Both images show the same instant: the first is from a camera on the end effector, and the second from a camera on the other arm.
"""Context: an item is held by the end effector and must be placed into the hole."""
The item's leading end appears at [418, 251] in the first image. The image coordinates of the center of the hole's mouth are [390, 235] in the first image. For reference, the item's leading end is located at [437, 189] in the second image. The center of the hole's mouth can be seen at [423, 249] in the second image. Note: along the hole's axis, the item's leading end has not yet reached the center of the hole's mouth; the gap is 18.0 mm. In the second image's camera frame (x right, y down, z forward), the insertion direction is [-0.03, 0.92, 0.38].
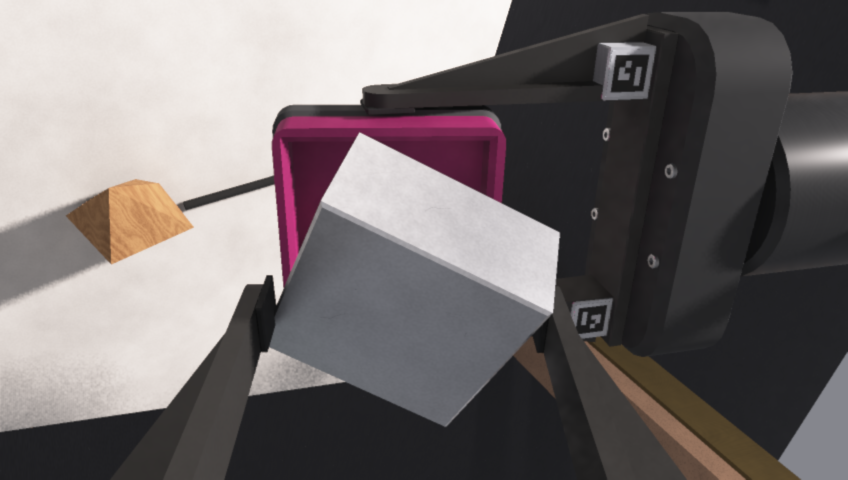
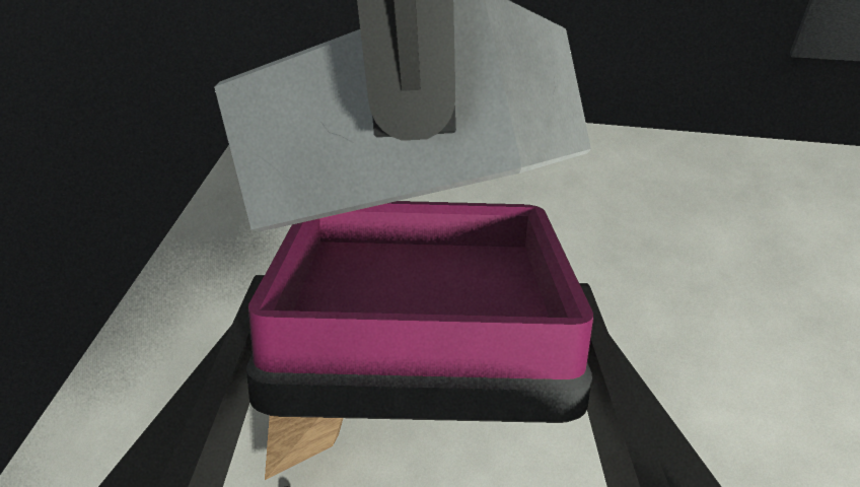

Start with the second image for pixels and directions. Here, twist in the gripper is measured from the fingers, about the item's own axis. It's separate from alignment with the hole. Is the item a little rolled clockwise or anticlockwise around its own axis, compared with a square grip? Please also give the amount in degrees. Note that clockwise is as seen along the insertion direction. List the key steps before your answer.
Across its leading end, its midline runs from [334, 212] to [560, 161]
Square in the fingers, that would run from [315, 217] to [562, 160]
So it's rolled about 22° clockwise
Answer: clockwise, 22°
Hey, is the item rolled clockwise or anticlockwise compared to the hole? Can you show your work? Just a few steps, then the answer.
Across its leading end, its midline runs from [334, 212] to [560, 161]
Matched to the hole, that would run from [315, 217] to [562, 160]
So it's rolled about 24° clockwise
Answer: clockwise
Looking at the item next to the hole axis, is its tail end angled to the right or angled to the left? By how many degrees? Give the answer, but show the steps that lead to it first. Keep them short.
Leading end at [437, 189]
10 mm back along its center line: [427, 145]
If it were straight, that would be at [438, 145]
The difference has a component of 11.6 px to the left
At about 4.51 px/mm, that's 11.6 / 4.51 = 2.6 mm
Its tail end leans asin(2.6 / 10) = 15° that way, so its leading end points to the right
Answer: left, 15°
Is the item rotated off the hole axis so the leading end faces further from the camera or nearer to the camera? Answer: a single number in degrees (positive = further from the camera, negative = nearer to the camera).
-18
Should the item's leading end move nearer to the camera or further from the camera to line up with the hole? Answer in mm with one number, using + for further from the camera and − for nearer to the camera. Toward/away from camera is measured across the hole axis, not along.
7.1
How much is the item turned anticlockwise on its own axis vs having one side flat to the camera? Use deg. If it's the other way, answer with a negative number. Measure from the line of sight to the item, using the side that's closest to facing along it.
-25
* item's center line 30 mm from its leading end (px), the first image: [392, 328]
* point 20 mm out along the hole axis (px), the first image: [394, 264]
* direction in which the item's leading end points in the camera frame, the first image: [0.21, -0.63, 0.75]
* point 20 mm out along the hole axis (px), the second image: [425, 170]
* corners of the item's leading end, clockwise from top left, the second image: [258, 232], [389, 198], [587, 153], [519, 173]
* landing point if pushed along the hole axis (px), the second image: [435, 261]
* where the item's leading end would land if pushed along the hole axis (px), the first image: [413, 226]
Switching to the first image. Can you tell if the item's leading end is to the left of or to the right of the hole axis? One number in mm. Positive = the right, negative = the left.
7.5
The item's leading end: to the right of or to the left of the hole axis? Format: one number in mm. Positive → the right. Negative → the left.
7.5
